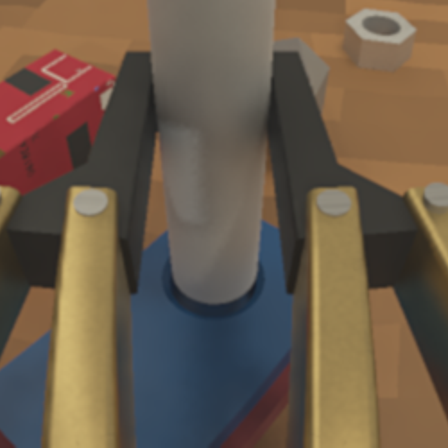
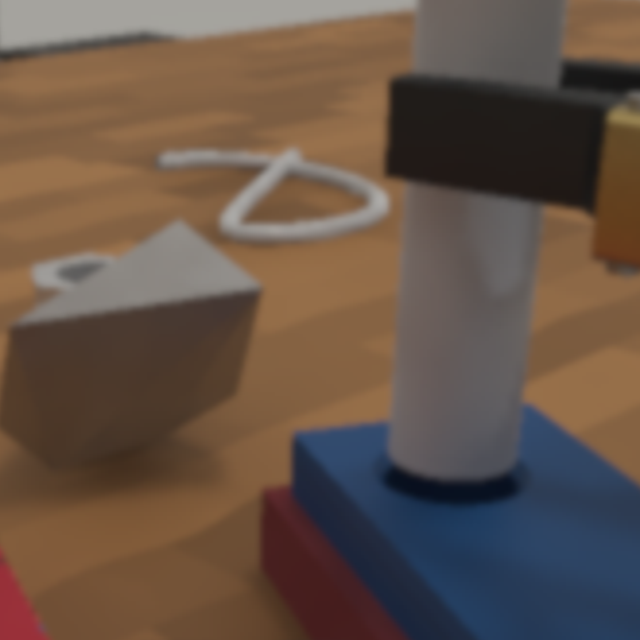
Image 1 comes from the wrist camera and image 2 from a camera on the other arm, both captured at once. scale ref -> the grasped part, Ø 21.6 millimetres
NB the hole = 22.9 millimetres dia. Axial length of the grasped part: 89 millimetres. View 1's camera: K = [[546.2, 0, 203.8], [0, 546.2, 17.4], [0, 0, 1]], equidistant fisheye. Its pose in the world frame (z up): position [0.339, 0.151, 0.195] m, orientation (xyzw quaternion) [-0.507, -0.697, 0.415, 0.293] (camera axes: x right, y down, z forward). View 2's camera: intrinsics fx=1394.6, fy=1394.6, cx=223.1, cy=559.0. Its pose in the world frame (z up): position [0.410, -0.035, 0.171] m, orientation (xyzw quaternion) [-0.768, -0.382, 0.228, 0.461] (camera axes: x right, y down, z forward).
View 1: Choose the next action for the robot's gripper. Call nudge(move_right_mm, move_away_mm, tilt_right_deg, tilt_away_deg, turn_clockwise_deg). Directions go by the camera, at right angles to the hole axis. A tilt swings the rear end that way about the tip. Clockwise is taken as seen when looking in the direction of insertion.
nudge(-0.3, -0.3, 0, 0, 0)
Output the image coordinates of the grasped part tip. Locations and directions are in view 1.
(214, 268)
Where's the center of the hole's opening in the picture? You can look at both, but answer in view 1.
(213, 276)
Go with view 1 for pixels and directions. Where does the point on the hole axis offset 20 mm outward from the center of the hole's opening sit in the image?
(213, 230)
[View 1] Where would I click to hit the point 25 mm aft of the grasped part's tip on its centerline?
(213, 206)
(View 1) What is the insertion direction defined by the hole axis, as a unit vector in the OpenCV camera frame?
[0.01, 0.87, 0.48]
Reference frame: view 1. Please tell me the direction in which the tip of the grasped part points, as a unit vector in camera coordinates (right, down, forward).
[0.02, 0.87, 0.49]
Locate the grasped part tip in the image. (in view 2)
(451, 452)
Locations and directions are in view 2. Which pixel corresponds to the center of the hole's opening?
(451, 471)
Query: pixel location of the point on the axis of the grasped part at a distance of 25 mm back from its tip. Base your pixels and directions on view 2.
(464, 310)
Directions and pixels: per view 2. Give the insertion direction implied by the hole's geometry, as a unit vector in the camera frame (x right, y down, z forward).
[0.00, 0.88, 0.47]
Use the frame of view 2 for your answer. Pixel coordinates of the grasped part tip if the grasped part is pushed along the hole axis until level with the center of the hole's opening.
(450, 470)
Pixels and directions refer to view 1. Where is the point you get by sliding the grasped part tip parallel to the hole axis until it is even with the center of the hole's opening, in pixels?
(214, 275)
